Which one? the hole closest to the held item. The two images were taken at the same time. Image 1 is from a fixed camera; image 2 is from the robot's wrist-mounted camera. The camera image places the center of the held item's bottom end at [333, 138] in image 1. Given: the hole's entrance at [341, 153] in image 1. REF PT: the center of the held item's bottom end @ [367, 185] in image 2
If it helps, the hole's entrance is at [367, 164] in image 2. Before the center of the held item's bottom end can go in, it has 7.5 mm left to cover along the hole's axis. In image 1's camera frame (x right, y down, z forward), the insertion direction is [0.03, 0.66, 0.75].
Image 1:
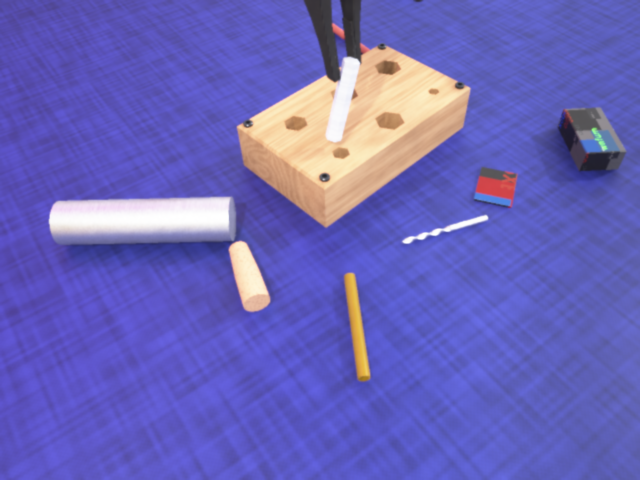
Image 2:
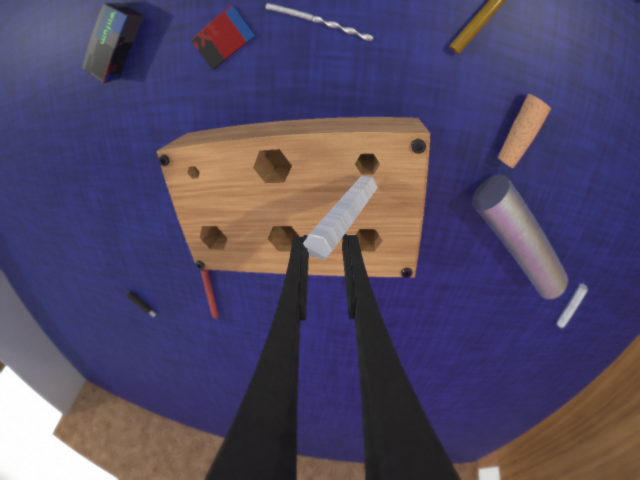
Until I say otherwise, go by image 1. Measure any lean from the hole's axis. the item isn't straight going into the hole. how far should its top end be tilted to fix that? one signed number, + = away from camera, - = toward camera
-11°

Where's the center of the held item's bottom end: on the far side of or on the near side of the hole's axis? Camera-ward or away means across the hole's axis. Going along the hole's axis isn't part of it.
far side

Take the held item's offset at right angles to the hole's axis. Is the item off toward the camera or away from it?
away

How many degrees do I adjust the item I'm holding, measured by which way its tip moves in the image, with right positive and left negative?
13°

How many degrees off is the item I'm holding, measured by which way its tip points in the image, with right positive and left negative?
-13°

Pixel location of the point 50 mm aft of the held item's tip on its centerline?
[351, 60]

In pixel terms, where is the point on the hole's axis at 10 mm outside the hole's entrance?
[340, 140]

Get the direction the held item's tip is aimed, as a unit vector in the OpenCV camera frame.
[-0.20, 0.78, 0.60]

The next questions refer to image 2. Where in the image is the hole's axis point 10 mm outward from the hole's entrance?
[367, 172]

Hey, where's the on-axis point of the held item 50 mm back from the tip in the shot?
[317, 247]

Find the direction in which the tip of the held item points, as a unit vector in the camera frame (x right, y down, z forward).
[0.43, -0.53, 0.73]

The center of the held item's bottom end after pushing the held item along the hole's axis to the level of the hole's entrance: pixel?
[367, 178]

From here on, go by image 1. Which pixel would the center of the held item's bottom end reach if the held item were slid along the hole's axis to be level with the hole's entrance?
[333, 147]

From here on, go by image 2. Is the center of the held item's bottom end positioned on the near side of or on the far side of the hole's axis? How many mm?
far side, 7.1 mm
